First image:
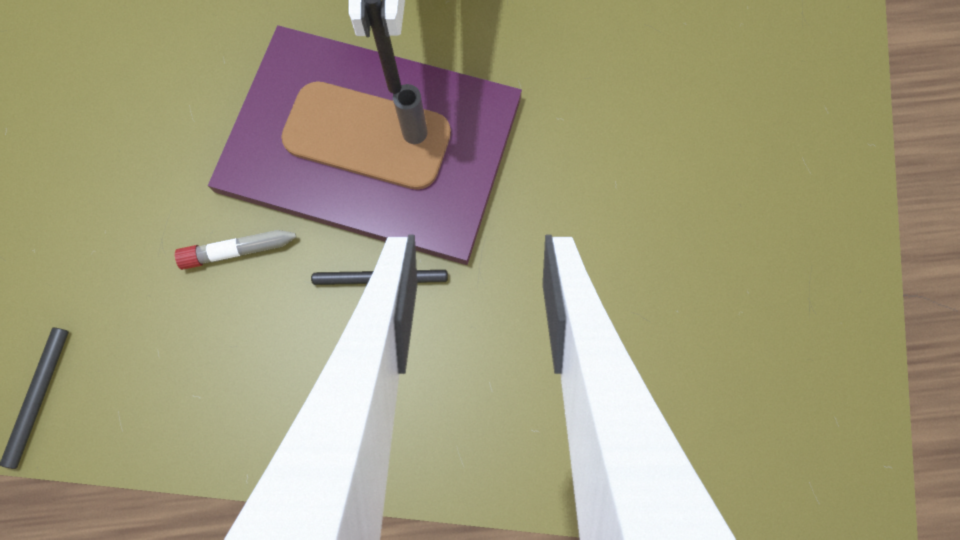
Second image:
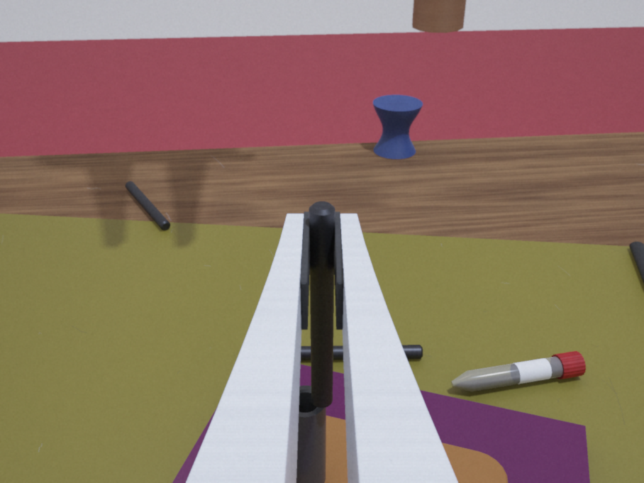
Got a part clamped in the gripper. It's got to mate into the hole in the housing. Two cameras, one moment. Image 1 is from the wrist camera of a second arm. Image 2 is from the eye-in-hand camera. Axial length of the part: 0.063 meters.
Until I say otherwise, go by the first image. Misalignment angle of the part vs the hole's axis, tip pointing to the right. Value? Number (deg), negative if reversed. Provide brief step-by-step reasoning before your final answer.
Tip at (395, 88)
50 mm back along its center line: (377, 17)
If it were straight, that would be at (377, 17)
The difference has a component of 0.0 px to the left
At about 2.76 px/mm, that's 0.0 / 2.76 = 0.0 mm
Its back end leans asin(0.0 / 50) = 0° that way
Answer: 0
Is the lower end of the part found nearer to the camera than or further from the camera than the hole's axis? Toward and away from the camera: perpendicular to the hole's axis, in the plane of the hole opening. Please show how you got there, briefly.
The first image: tip at (395, 88), hole at (406, 96)
The second image: tip at (322, 401), hole at (305, 400)
Let g be the gap along the axis, d the offset away from the first image's camera, and s the offset to the right in the first image
s ≈ -4.1 mm
In the first image it looks 4.3 mm out along the axis: 0.5 g + 0.87 d + 0.01 s = 4.3
In the second image it looks -0.5 mm out along the axis: 0.69 g - 0.71 d - 0.14 s = -0.5
Solving: g = 2.2 mm, d = 3.7 mm
Answer: further
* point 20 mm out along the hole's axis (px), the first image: (401, 71)
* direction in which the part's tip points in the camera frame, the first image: [0.02, 0.27, 0.96]
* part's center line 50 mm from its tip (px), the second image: (322, 254)
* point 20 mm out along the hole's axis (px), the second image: (304, 348)
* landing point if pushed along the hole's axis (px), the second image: (322, 407)
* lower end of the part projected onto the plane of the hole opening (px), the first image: (395, 91)
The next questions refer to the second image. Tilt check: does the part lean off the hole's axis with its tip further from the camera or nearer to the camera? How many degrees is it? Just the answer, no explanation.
0 deg
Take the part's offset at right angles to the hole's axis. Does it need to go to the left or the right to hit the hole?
left
